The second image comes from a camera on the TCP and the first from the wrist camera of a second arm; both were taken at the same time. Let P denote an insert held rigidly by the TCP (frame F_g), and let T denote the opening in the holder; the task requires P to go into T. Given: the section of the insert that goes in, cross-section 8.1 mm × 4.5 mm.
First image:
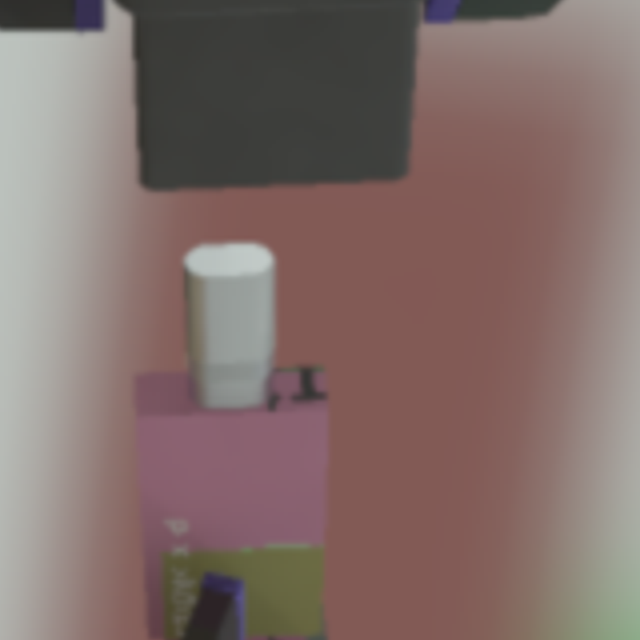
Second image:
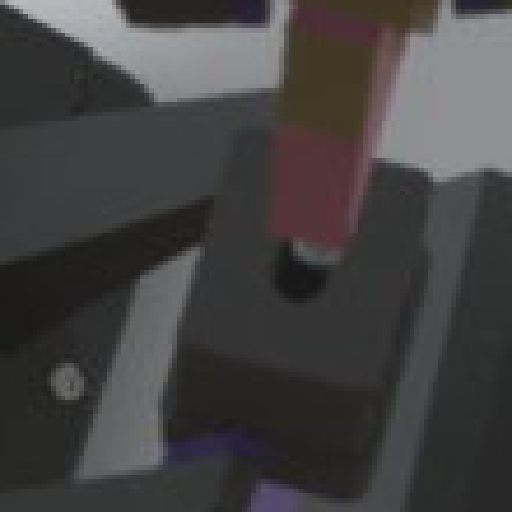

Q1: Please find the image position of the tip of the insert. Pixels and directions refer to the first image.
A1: (228, 260)
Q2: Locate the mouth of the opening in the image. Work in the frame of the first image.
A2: (268, 121)
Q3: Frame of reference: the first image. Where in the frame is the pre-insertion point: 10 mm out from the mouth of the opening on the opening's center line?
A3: (268, 215)
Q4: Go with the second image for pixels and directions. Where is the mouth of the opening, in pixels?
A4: (305, 257)
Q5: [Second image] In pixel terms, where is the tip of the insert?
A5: (326, 221)
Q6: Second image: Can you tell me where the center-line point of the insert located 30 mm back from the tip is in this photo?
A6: (349, 49)
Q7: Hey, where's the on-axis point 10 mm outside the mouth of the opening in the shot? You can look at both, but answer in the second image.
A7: (310, 210)
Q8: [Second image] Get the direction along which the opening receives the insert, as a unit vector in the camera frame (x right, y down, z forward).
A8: [0.02, 0.21, 0.98]
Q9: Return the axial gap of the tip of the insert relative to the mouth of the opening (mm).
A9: 16.5 mm
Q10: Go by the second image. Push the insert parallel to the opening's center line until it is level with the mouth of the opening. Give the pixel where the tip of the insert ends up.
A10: (315, 297)
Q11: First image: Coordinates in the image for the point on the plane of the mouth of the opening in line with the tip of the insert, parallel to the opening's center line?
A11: (227, 109)
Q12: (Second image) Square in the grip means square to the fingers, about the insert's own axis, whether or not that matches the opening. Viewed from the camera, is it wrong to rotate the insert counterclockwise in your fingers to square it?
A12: No
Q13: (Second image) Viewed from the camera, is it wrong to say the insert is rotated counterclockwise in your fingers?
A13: Yes
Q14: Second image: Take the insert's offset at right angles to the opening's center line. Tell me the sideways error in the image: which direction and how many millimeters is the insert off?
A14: Right, 1.4 mm
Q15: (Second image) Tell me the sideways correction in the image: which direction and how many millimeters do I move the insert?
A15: Left, 1.4 mm
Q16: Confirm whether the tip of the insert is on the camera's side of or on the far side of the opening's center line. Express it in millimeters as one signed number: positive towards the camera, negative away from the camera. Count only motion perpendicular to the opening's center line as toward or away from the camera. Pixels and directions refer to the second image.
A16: 3.6
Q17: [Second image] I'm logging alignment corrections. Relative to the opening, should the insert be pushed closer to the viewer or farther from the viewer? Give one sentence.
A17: It should be pushed farther from the viewer.
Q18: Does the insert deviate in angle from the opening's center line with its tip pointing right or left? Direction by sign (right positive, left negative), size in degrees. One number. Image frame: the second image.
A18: -0.1
